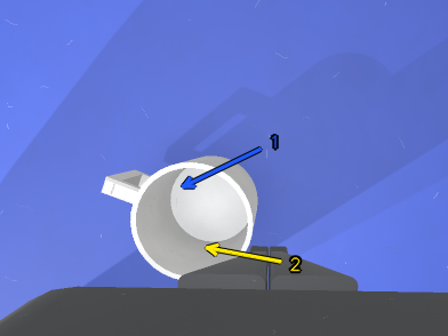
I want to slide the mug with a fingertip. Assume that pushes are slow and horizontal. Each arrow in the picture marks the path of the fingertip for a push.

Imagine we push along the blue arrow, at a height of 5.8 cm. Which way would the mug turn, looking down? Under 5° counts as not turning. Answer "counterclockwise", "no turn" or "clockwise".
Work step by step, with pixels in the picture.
The push goes from (260, 149) to (183, 186).
In the picture, it goes mostly left.
The center of mass is at (198, 206). Projected to the push's height, it's at (192, 211).
The push's line passes above the center of mass.
Pushing left, above the center of mass, turns it counterclockwise.
Answer: counterclockwise
